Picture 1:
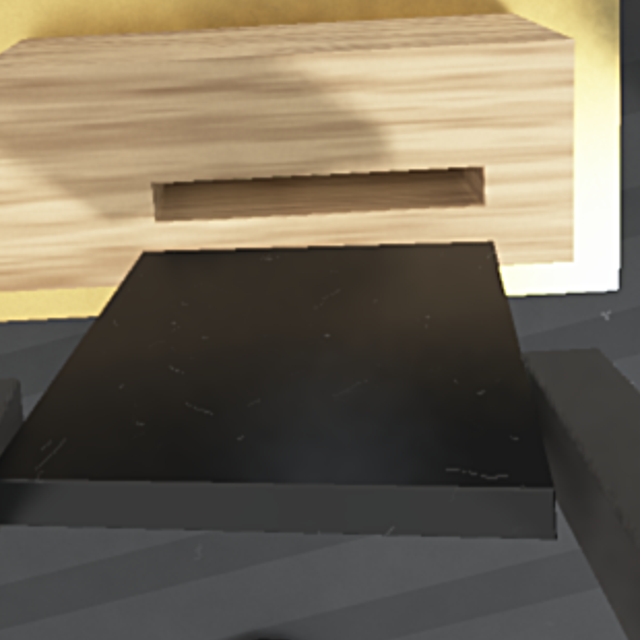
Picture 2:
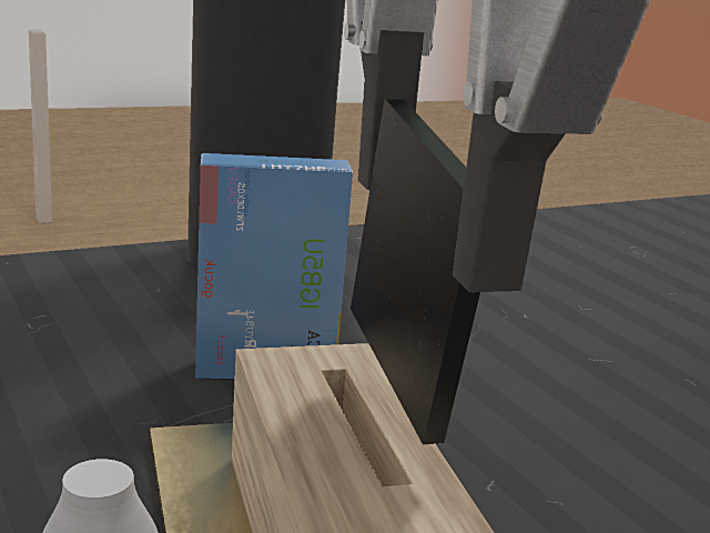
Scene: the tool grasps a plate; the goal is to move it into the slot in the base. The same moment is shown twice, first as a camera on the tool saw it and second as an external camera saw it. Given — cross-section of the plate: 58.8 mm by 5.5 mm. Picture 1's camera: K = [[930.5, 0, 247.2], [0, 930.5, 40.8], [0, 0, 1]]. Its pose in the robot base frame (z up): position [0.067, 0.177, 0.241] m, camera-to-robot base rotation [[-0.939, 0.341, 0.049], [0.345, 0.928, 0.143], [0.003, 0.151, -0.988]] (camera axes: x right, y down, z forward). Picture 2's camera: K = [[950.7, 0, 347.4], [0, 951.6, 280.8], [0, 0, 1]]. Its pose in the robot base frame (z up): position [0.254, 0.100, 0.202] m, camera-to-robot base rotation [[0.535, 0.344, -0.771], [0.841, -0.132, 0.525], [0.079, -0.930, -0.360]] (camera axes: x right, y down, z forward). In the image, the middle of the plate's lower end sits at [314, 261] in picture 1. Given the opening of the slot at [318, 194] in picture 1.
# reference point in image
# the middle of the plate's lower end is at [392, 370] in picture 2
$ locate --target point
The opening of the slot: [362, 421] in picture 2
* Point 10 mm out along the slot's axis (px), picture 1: [322, 212]
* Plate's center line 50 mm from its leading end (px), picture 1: [273, 434]
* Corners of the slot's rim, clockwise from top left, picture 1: [151, 183], [483, 166], [484, 205], [154, 222]
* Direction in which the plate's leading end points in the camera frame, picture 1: [0.16, -0.17, 0.97]
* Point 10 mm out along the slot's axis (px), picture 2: [365, 387]
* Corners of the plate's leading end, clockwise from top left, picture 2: [350, 309], [368, 308], [444, 443], [422, 445]
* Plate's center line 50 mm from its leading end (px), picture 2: [426, 197]
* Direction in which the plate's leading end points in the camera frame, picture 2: [-0.14, 0.86, 0.50]
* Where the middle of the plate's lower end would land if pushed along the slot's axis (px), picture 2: [387, 423]
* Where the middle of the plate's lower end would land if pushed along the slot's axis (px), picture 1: [307, 228]
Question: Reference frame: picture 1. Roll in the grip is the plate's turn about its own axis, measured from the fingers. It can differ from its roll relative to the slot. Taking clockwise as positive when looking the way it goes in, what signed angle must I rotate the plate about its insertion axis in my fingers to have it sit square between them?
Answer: 2°
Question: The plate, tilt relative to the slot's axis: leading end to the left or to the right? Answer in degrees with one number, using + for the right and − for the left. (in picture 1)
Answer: 10
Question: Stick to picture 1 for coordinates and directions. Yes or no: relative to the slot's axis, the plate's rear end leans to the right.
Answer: No
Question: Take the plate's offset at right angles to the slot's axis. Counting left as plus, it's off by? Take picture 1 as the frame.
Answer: 3 mm
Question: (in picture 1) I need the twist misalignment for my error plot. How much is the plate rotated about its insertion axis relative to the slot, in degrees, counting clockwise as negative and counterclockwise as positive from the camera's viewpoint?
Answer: 2°
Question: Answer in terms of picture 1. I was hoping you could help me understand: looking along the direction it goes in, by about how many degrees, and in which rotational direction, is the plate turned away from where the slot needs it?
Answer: 2° counterclockwise
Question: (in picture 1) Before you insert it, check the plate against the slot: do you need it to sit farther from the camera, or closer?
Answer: Closer
